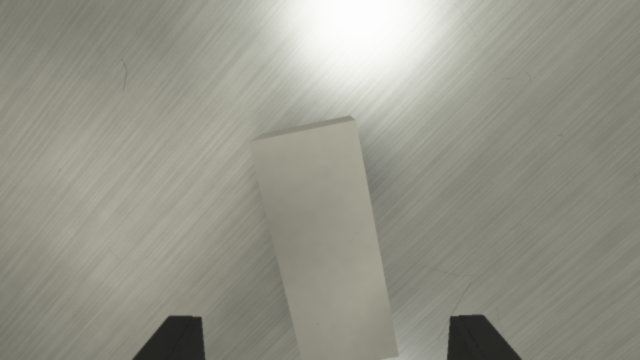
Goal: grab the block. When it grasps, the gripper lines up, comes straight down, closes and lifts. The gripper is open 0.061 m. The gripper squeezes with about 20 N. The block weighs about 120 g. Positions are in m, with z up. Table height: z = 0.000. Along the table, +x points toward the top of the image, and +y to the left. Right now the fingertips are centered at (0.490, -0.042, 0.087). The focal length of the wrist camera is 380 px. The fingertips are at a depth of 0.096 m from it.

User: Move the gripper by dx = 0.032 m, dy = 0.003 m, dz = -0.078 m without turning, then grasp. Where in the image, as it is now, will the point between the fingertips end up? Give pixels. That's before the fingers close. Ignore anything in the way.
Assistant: (319, 168)

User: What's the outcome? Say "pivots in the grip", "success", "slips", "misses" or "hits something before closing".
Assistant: success

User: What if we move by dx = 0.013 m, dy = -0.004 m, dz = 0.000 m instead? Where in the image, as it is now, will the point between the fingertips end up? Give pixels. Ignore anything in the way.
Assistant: (342, 304)

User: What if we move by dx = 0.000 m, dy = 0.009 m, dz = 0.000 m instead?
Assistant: (291, 351)
